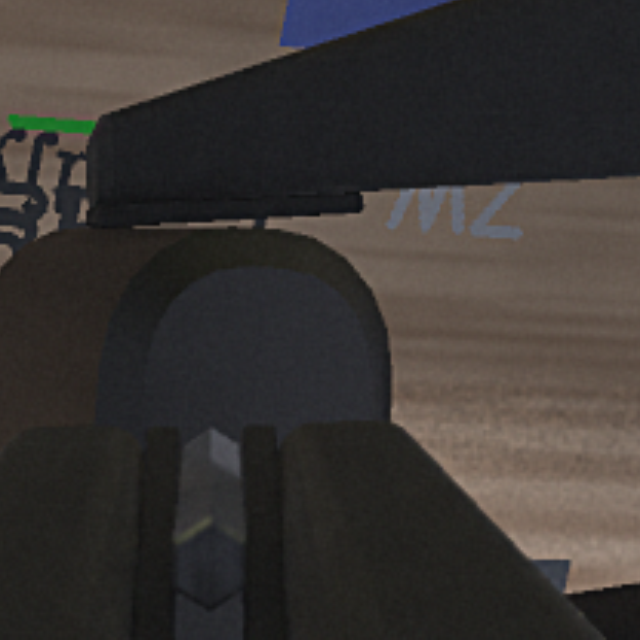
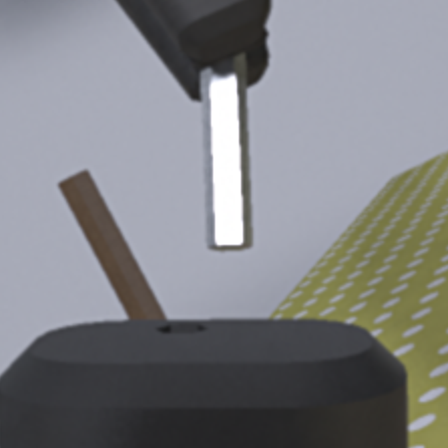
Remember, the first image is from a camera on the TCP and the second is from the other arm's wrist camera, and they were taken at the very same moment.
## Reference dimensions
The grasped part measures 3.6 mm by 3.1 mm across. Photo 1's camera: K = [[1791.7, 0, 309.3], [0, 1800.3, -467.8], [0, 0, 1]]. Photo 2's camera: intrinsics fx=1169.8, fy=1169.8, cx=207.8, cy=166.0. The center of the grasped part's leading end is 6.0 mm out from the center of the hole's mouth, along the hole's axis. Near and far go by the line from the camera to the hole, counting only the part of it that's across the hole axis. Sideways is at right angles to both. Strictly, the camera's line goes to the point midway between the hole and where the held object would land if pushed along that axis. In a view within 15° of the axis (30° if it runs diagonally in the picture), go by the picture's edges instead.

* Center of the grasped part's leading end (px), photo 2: (230, 248)
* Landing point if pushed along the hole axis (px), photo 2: (232, 325)
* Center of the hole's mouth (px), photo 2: (181, 328)
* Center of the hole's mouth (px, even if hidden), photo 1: (194, 521)
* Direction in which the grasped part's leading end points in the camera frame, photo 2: [0.03, 0.98, -0.21]
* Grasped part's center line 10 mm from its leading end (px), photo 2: (225, 123)
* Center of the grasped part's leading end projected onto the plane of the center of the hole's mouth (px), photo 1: (184, 450)
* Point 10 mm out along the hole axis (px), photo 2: (177, 199)
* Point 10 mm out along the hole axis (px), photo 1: (242, 547)
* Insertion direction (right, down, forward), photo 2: [0.03, 1.00, 0.07]
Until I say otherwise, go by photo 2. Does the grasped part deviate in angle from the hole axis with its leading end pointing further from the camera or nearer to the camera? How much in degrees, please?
16.0 degrees nearer
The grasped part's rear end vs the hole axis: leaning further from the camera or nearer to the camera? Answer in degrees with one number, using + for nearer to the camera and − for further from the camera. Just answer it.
-16.0
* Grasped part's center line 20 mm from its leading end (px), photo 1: (210, 521)
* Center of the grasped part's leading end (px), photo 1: (210, 461)
